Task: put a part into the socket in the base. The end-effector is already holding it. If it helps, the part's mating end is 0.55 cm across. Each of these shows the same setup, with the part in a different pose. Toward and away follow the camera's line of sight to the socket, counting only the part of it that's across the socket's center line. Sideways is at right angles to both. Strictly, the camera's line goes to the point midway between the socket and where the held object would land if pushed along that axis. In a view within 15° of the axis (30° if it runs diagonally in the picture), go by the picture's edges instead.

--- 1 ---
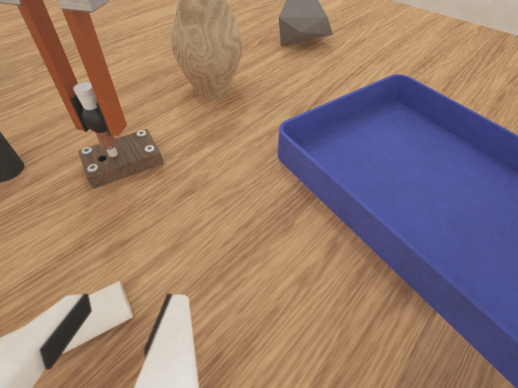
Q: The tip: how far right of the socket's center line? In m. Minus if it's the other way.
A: +0.007
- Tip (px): (113, 154)
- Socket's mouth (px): (102, 158)
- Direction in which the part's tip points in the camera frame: [-0.01, 0.65, 0.76]

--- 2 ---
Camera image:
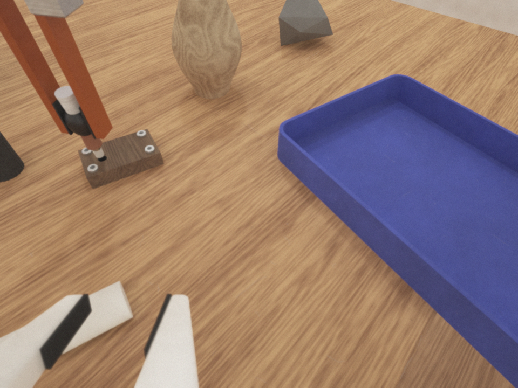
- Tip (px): (100, 154)
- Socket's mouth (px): (102, 158)
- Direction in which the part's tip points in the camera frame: [-0.02, 0.58, 0.82]

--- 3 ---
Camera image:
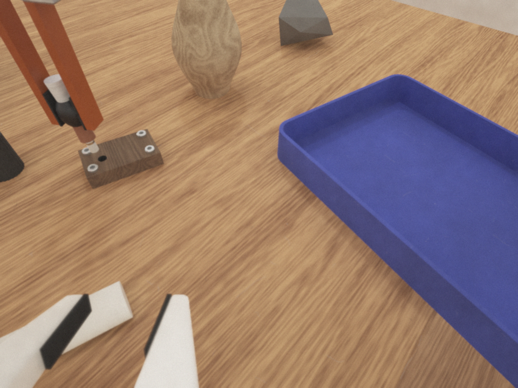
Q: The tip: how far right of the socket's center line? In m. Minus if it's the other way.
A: -0.002
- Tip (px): (94, 150)
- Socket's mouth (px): (102, 158)
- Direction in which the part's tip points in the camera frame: [0.08, 0.68, 0.73]
